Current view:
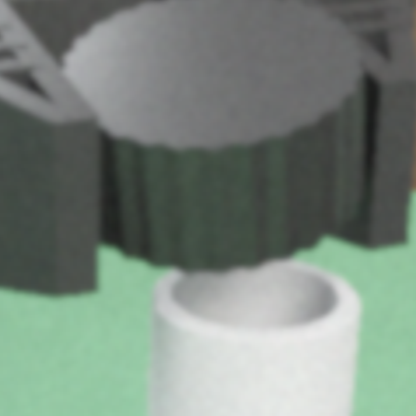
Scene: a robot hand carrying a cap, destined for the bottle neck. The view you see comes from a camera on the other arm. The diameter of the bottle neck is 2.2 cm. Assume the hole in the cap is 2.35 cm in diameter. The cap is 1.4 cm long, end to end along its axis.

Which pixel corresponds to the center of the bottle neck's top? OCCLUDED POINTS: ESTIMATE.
(255, 294)

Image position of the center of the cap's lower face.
(216, 187)

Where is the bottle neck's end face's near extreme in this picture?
(254, 336)

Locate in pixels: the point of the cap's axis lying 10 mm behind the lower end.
(212, 103)

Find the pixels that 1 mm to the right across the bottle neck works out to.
9.5

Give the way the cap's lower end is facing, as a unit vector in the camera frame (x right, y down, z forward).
[0.10, 0.76, 0.64]

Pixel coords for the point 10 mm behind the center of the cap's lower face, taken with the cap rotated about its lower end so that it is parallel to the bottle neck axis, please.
(220, 93)

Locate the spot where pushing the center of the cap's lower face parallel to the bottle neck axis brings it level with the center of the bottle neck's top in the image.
(211, 301)

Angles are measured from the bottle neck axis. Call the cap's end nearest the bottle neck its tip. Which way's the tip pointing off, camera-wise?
Away from the camera.

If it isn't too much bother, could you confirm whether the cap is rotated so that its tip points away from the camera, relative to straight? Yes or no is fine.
Yes

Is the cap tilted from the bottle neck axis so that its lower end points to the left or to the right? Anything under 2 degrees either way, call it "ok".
right

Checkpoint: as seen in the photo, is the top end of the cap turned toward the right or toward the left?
left

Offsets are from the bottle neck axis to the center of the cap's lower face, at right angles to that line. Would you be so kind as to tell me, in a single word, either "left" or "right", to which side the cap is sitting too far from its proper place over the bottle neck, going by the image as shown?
left

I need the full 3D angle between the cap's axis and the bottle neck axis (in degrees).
15
